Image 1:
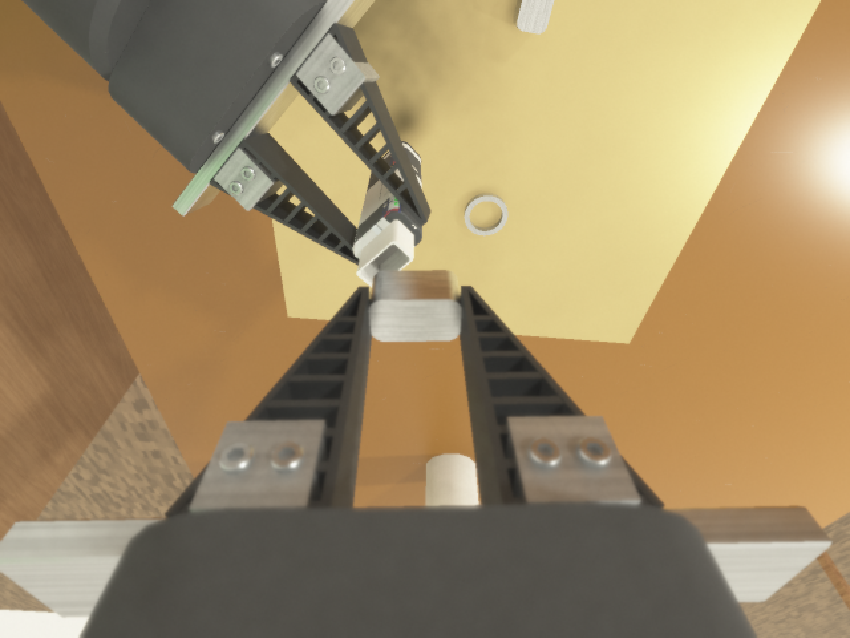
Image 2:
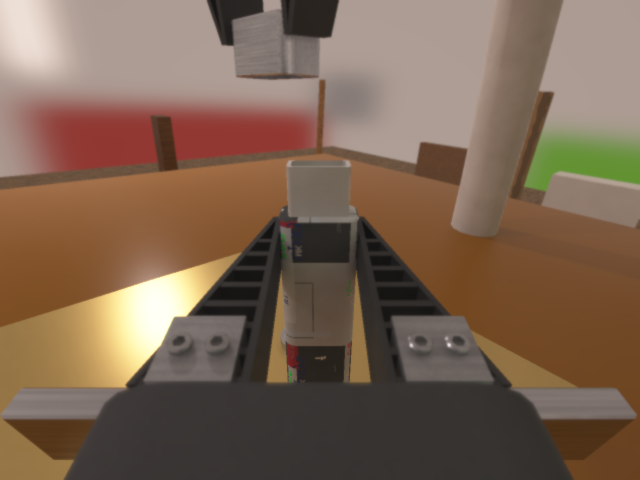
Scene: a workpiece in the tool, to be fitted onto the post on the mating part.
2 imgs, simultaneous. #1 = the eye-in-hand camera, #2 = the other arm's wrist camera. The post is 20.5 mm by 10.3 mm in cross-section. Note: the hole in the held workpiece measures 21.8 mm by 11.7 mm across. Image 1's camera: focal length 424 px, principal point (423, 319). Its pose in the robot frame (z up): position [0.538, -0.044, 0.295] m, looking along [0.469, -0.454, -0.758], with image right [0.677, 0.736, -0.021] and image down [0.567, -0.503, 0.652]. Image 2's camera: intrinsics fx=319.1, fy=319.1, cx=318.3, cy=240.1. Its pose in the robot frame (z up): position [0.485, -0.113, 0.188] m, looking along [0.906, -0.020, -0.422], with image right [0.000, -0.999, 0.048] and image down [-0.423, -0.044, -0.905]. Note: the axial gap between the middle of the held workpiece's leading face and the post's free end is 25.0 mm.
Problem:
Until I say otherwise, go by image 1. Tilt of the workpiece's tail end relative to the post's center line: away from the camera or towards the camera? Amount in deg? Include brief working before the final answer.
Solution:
Leading end at (415, 290)
10 mm back along its center line: (415, 311)
If it were straight, that would be at (415, 310)
The difference has a component of 1.0 px away from the camera
At about 2.78 px/mm, that's 1.0 / 2.78 = 0.4 mm
Its tail end leans asin(0.4 / 10) = 2° that way, so its leading end points towards the camera
Final answer: away, 2°
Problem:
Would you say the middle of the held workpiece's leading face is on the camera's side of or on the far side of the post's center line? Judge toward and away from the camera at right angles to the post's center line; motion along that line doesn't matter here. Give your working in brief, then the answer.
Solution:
Image 1: leading end at (415, 290), post at (384, 266)
Image 2: leading end at (276, 77), post at (318, 163)
Let g be the gap along the axis, d the offset away from image 1's camera, and s the offset to the right in image 1
s ≈ 10.6 mm
In image 1 it looks 6.1 mm out along the axis: 0.53 g + 0.85 d - 0.06 s = 6.1
In image 2 it looks 25.0 mm out along the axis: 0.98 g + 0.14 d + 0.15 s = 25.0
Solving: g = 25.0 mm, d = -7.7 mm
Final answer: camera's side
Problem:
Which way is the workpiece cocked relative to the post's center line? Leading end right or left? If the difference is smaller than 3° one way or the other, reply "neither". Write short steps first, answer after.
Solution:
Leading end at (415, 290)
10 mm back along its center line: (415, 311)
If it were straight, that would be at (415, 310)
The difference has a component of 0.3 px right
At about 3.5 px/mm, that's 0.3 / 3.5 = 0.1 mm
Its tail end leans asin(0.1 / 10) = 1° that way, so its leading end points left
Final answer: neither
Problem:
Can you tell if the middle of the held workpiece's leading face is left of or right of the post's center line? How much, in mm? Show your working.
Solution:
Leading end at (415, 290), post at (384, 266)
Gap along the axis ≈ 25.0 mm
Pushed straight on, it lands at (415, 249)
Its miss has a component of 29.8 px right
Scale that way ≈ 2.83 px/mm
Offset = 29.8 / 2.83 = 10.5 mm
Final answer: right, 10.5 mm
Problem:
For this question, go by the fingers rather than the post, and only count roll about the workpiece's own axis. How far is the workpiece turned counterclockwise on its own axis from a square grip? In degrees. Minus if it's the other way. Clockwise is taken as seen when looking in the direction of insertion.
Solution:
0
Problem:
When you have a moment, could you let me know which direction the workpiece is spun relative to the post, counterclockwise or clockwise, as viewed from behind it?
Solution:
Clockwise
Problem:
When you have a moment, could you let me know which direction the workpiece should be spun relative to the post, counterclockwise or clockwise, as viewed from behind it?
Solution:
Counterclockwise
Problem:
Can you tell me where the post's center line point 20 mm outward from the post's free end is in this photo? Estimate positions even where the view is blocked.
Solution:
(380, 298)
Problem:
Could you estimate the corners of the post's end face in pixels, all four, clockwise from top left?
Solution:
(354, 273), (394, 239), (415, 258), (375, 290)
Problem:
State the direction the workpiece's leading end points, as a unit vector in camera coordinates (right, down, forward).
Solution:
[-0.02, -0.65, 0.76]
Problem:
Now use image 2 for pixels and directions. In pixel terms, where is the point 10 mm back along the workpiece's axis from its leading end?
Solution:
(275, 38)
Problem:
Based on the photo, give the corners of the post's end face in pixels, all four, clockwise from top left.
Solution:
(288, 160), (348, 160), (351, 166), (285, 166)
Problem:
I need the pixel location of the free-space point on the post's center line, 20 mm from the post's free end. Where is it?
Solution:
(318, 95)
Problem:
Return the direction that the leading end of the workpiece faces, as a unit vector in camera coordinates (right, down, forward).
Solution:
[-0.02, 0.92, 0.40]
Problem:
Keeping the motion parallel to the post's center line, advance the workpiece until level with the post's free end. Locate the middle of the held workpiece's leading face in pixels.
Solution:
(280, 161)
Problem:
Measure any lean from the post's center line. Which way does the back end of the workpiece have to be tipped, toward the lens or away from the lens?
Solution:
Toward the lens
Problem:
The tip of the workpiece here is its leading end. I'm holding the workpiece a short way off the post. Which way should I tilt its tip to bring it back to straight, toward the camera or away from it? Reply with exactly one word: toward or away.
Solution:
away
